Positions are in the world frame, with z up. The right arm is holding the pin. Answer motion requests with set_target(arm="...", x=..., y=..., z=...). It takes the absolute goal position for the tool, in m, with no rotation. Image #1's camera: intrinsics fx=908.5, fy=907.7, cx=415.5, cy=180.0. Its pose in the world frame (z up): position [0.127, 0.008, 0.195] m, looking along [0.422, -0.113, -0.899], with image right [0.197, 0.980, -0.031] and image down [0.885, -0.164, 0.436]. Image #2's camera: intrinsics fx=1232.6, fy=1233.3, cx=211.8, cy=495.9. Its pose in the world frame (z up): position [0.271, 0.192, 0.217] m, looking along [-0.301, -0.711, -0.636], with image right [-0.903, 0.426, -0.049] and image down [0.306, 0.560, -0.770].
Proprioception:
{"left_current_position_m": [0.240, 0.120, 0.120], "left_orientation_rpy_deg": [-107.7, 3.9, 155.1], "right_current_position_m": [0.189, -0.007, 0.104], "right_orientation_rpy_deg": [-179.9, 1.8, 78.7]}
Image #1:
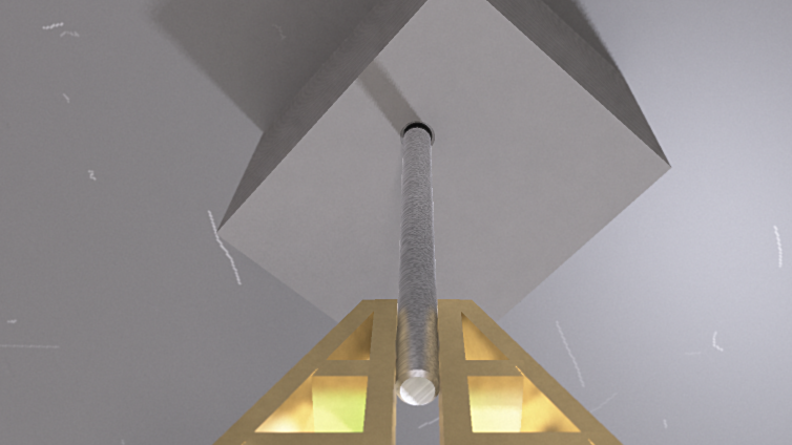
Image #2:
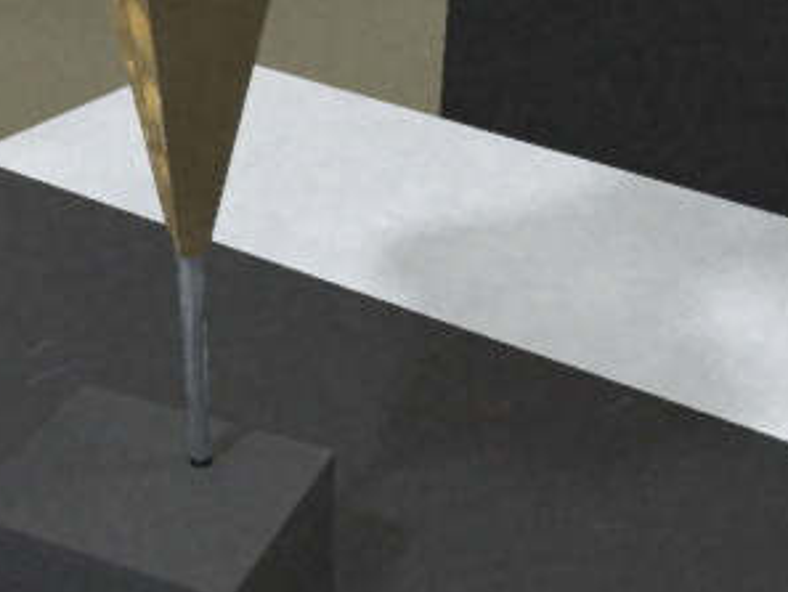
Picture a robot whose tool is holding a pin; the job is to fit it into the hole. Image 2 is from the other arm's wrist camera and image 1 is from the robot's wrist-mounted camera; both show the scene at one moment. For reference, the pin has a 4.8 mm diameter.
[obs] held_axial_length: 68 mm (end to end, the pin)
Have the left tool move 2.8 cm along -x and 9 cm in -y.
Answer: set_target(arm="left", x=0.212, y=0.030, z=0.120)
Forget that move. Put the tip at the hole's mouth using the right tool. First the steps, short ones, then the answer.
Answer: Now at [0.189, -0.007, 0.104]
Move by [0.000, 0.000, -0.001]
x: 0.189 + 0.000 = 0.189
y: -0.007 + 0.000 = -0.007
z: 0.104 - 0.001 = 0.103
So: set_target(arm="right", x=0.189, y=-0.007, z=0.103)
